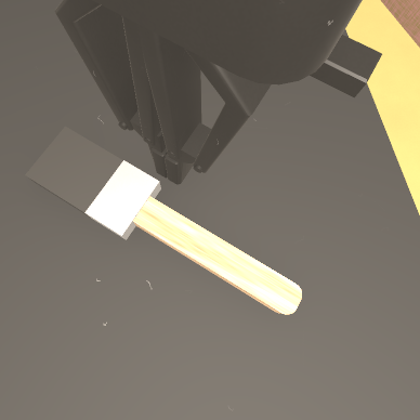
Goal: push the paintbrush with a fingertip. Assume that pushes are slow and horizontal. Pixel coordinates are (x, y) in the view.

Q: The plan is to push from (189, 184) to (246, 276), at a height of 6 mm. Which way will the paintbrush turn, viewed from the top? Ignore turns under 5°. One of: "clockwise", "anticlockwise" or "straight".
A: clockwise
